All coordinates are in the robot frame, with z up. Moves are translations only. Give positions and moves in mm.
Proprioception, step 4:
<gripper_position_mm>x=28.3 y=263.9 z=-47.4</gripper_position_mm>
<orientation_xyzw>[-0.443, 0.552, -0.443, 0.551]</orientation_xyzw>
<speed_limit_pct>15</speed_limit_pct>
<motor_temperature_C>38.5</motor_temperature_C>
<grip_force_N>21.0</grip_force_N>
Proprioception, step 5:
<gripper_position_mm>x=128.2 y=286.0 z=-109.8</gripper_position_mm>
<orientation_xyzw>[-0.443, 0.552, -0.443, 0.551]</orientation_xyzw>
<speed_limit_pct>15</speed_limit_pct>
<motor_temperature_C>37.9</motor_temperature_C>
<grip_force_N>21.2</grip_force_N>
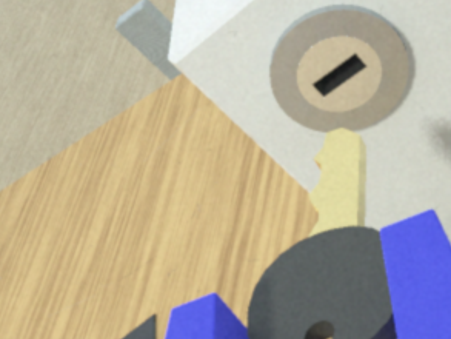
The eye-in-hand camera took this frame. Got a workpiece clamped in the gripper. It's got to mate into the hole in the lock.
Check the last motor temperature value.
37.9 C
